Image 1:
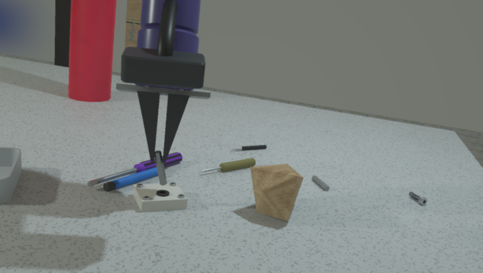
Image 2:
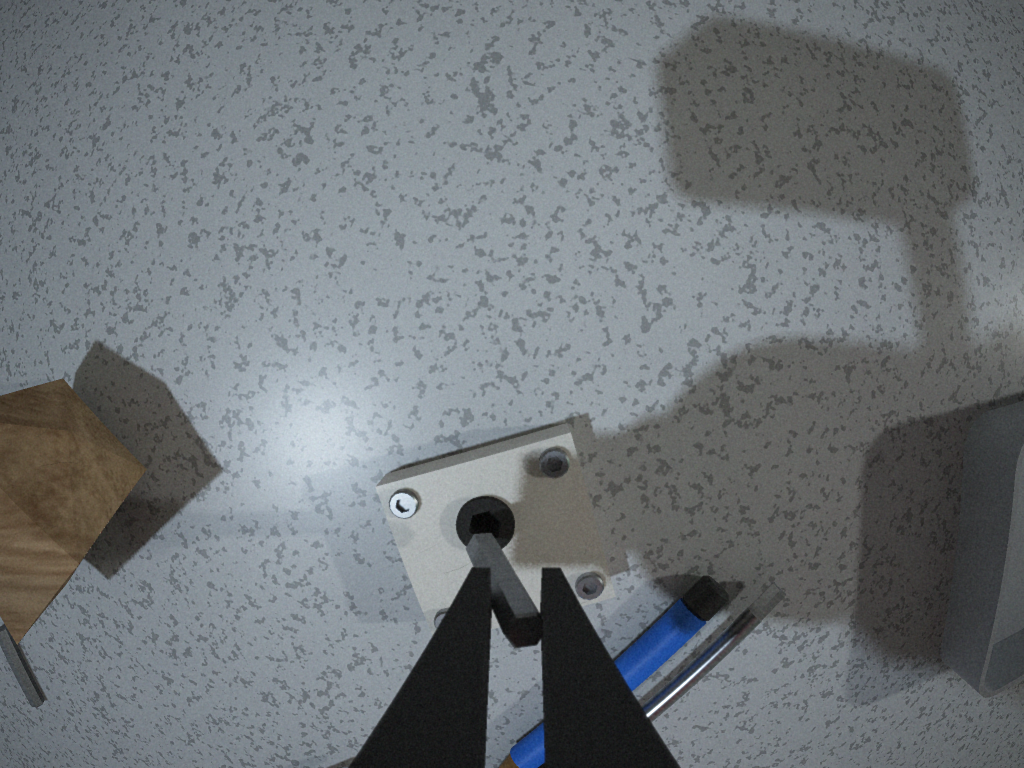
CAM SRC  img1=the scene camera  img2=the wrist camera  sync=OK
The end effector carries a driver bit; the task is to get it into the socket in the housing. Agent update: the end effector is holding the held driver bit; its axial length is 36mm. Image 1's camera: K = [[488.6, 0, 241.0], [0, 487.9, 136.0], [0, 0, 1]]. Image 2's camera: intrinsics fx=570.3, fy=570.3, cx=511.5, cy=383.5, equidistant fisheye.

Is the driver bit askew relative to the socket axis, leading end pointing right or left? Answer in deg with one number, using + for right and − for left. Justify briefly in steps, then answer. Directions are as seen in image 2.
Leading end at [482, 546]
30 mm back along its center line: [516, 613]
If it were straight, that would be at [472, 615]
The difference has a component of 43.8 px right
At about 5.95 px/mm, that's 43.8 / 5.95 = 7.4 mm
Its back end leans asin(7.4 / 30) = 14° that way, so its leading end points left
Answer: -14
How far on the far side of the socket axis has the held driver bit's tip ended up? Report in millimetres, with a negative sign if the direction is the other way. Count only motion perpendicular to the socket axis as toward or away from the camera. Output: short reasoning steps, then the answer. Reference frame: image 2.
Image 2: leading end at [482, 546], socket at [485, 526]
Image 1: leading end at [163, 184], socket at [162, 192]
Let g be the gap along the axis, d the offset away from image 2's camera, and s the offset to the right in image 2
s ≈ 0.0 mm
In image 2 it looks 4.4 mm out along the axis: 0.37 g + 0.93 d = 4.4
In image 1 it looks 8.2 mm out along the axis: 0.92 g + 0.39 d + 0.06 s = 8.2
Solving: g = 8.3 mm, d = 1.4 mm
Answer: 1.4
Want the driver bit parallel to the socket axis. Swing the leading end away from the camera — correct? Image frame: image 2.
No
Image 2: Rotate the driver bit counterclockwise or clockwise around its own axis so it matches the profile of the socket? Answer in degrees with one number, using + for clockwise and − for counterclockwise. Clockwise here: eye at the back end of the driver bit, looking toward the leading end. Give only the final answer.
-17
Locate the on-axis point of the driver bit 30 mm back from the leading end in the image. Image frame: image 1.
[158, 157]
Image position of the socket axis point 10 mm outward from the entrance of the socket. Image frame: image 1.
[163, 183]
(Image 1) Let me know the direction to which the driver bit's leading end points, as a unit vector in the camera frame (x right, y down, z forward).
[0.13, 0.94, 0.30]
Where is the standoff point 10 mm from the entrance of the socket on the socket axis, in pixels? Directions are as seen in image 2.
[482, 543]
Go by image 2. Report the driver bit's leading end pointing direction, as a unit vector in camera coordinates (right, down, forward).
[-0.24, -0.12, 0.96]
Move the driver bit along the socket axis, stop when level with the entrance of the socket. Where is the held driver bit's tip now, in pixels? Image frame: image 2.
[484, 532]
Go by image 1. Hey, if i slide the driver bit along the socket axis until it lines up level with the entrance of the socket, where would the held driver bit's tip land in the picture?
[163, 191]
